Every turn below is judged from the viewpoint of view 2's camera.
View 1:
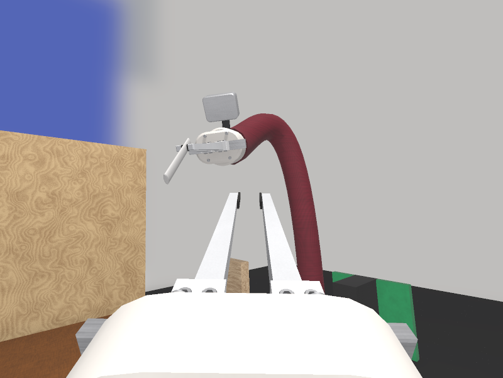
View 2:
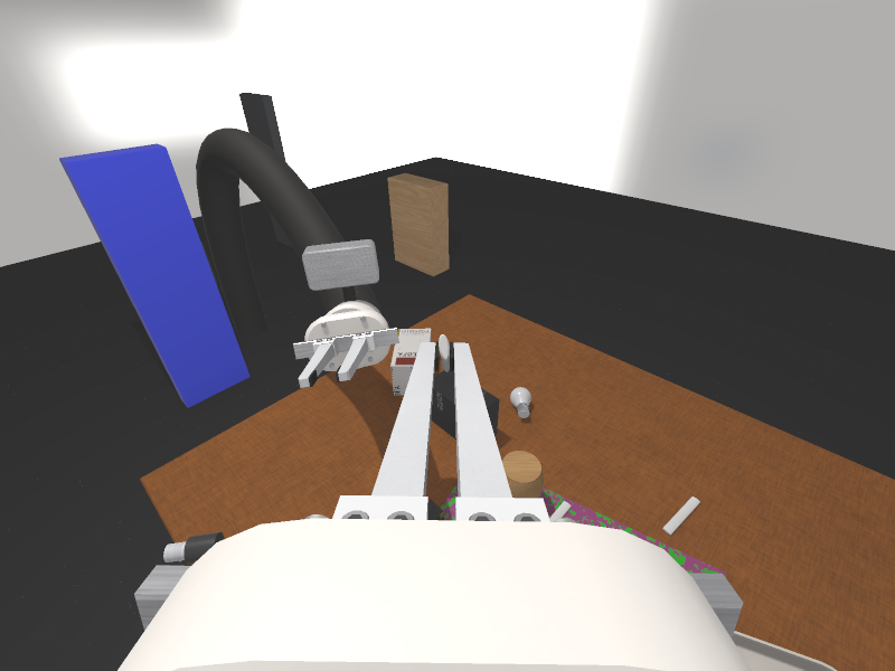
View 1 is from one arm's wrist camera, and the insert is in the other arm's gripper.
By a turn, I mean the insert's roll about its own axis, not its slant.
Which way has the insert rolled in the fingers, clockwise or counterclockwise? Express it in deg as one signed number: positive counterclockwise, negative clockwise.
+9
